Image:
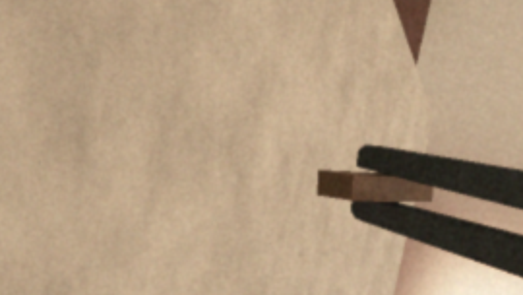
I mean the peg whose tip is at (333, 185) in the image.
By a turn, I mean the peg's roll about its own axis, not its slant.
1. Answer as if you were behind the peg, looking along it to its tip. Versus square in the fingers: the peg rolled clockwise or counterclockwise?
Clockwise

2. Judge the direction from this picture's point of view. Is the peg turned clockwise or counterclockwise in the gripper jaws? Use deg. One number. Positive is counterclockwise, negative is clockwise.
5
